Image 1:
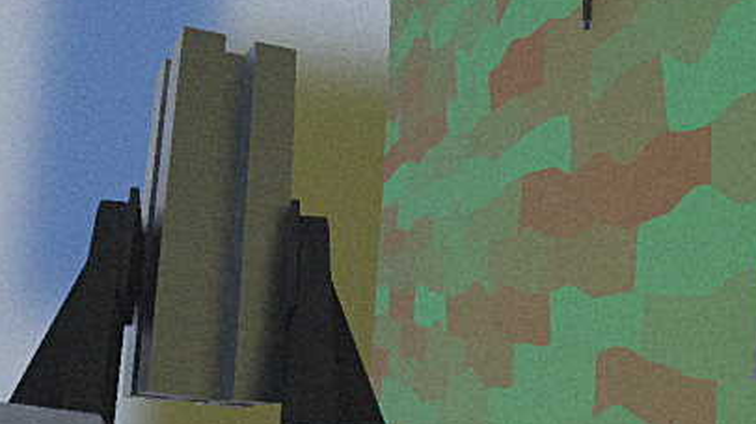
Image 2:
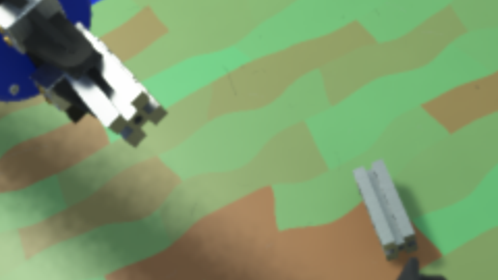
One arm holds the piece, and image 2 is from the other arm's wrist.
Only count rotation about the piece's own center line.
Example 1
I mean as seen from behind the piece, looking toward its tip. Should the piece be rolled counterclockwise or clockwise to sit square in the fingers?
Counterclockwise
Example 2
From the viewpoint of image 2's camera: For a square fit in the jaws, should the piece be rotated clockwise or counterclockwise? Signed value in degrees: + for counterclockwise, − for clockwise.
-15
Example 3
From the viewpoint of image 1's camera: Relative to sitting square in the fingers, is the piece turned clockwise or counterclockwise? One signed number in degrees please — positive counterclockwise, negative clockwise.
-15
